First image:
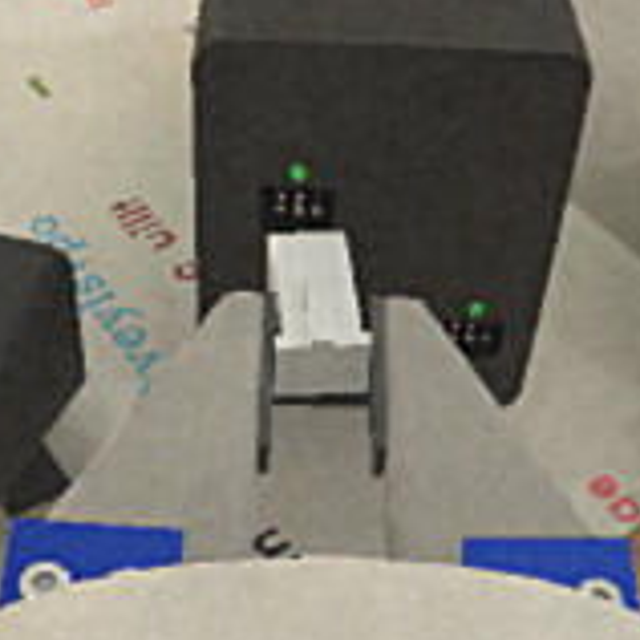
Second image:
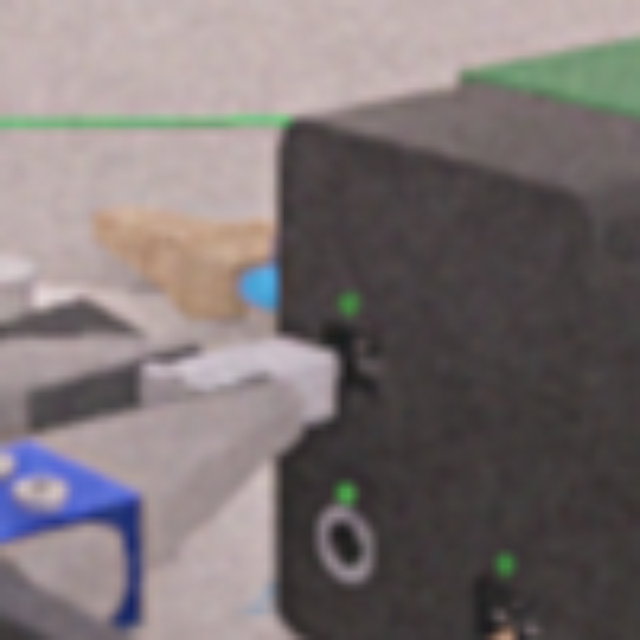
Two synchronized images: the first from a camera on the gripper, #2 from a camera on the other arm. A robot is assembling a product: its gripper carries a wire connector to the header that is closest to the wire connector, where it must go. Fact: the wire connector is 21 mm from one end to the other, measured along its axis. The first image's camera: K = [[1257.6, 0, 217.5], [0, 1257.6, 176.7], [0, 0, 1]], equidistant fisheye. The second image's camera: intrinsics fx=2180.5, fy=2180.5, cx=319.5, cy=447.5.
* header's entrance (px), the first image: (296, 210)
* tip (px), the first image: (306, 254)
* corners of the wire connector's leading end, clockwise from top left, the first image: (269, 233), (344, 230), (341, 274), (268, 277)
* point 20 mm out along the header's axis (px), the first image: (294, 316)
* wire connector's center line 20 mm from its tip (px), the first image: (321, 362)
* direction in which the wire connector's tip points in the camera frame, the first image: [-0.04, -0.60, 0.80]
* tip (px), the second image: (304, 376)
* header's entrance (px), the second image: (349, 357)
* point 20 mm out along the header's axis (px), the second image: (223, 395)
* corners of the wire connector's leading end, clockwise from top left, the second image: (275, 336), (337, 355), (333, 416), (272, 396)
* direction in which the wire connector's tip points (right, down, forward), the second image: [0.66, -0.22, 0.72]
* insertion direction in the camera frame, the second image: [0.73, -0.24, 0.64]
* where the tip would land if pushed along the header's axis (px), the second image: (357, 360)
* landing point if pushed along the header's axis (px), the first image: (306, 210)

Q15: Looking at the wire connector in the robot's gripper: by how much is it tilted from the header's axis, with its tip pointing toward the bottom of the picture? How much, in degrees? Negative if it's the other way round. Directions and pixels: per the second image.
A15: 0

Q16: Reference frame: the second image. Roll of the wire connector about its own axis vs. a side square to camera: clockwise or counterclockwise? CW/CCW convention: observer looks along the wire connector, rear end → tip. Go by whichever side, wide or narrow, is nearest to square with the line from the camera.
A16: clockwise

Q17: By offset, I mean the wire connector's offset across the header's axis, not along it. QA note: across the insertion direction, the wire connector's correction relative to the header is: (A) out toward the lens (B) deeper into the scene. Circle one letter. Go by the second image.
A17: B

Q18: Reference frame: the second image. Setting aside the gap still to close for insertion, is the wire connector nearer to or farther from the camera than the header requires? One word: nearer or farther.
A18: nearer
